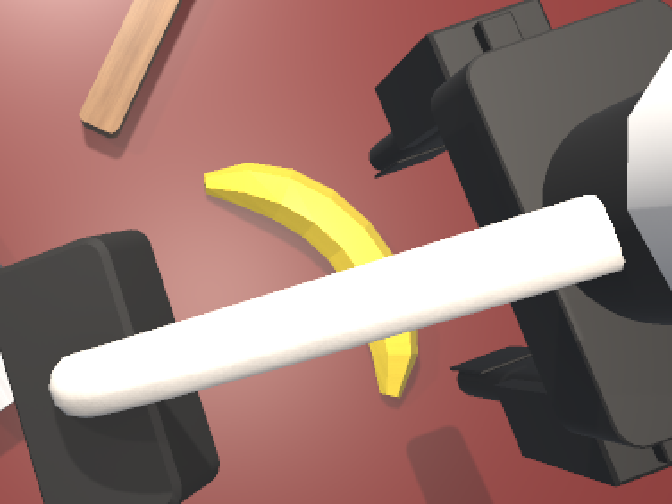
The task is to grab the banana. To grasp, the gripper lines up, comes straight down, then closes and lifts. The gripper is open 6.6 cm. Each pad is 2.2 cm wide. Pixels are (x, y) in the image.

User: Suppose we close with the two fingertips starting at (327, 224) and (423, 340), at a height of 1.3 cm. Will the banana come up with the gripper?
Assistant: No
